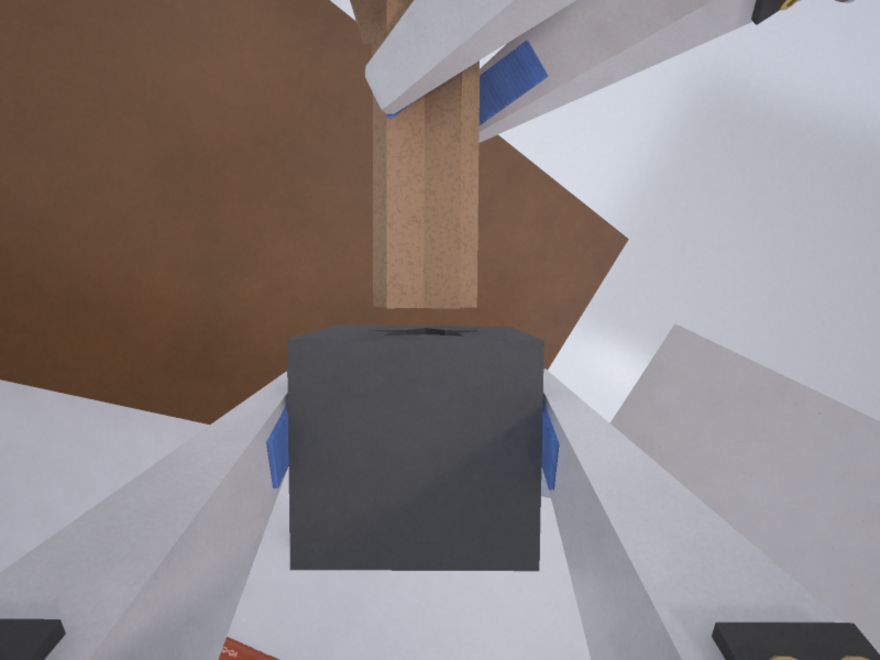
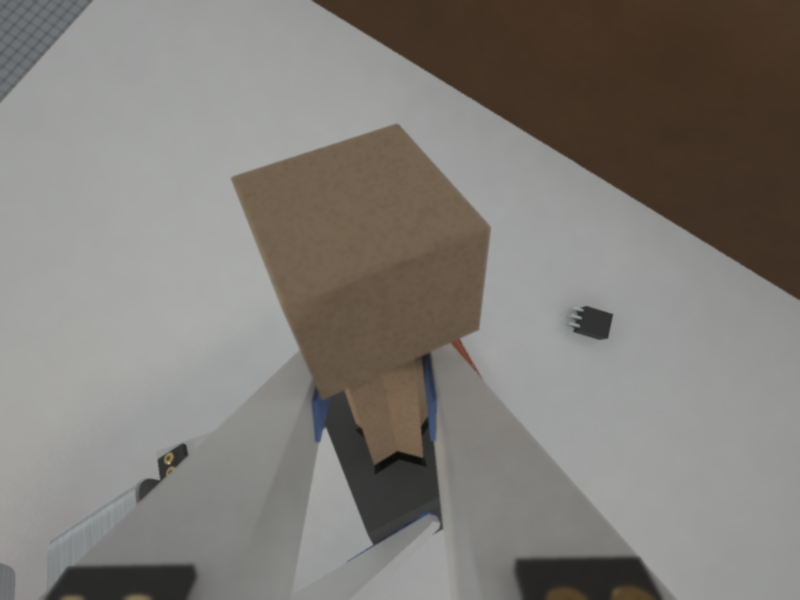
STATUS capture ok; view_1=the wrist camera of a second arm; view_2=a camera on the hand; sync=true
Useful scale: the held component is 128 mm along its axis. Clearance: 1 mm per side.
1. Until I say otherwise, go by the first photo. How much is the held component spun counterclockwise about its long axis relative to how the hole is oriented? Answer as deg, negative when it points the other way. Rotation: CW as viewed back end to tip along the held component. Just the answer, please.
0

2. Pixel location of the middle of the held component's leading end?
(424, 307)

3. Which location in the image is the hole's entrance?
(425, 331)

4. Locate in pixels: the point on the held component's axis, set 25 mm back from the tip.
(425, 226)

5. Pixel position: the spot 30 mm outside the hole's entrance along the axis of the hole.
(425, 234)

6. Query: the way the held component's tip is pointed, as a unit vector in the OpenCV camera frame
[-0.01, 1.00, 0.07]

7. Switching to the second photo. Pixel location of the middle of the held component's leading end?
(394, 429)

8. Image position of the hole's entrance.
(396, 436)

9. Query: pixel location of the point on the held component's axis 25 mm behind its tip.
(389, 403)

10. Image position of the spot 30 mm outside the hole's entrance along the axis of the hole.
(390, 407)

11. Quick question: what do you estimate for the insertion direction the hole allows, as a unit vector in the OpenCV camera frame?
[0.07, 0.62, 0.78]

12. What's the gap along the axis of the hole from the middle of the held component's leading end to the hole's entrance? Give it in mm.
8 mm

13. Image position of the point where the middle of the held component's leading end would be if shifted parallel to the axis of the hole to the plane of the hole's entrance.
(396, 435)

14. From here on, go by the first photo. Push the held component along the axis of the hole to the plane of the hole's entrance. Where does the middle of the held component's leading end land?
(424, 331)
